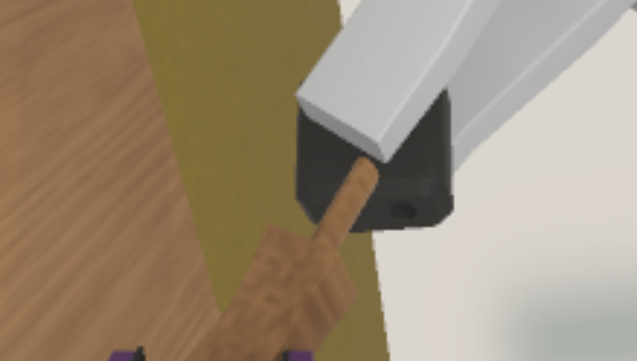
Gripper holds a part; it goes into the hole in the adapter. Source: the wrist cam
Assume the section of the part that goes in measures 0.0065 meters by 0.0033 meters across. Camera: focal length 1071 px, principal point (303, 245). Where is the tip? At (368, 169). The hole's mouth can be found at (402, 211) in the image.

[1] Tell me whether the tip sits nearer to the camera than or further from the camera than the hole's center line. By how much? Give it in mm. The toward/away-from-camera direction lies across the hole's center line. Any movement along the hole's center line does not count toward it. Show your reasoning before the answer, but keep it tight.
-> Tip at (368, 169), hole at (402, 211)
Gap along the axis ≈ 3.3 mm
Pushed straight in, it lands at (368, 148)
Its miss has a component of 63.4 px nearer to the camera
Scale that way ≈ 2.85 px/mm
Offset = 63.4 / 2.85 = 22.2 mm
Final answer: 22.2 mm nearer
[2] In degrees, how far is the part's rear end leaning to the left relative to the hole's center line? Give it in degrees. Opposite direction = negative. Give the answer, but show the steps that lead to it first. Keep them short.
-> Tip at (368, 169)
20 mm back along its center line: (297, 288)
If it were straight, that would be at (368, 306)
The difference has a component of 70.5 px to the left
At about 7.52 px/mm, that's 70.5 / 7.52 = 9.4 mm
Its rear end leans asin(9.4 / 20) = 28° that way, so its tip points to the right
Final answer: 28
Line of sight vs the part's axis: 67°
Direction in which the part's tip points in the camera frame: [0.49, -0.82, 0.30]
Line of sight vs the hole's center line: 66°
